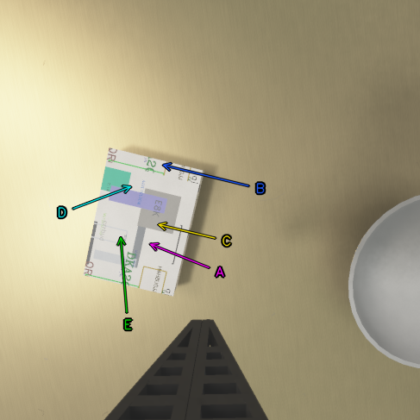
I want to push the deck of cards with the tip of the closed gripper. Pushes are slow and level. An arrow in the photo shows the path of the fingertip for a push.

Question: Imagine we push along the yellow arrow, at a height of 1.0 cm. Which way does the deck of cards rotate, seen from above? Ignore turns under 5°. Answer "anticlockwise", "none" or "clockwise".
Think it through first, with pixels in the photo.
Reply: The push goes from (215, 238) to (158, 224).
In the photo, it goes mostly left.
The center of mass is at (145, 221).
The push's line passes through the center of mass.
Pushing left, through the center of mass, slides it with almost no turn.
Answer: none
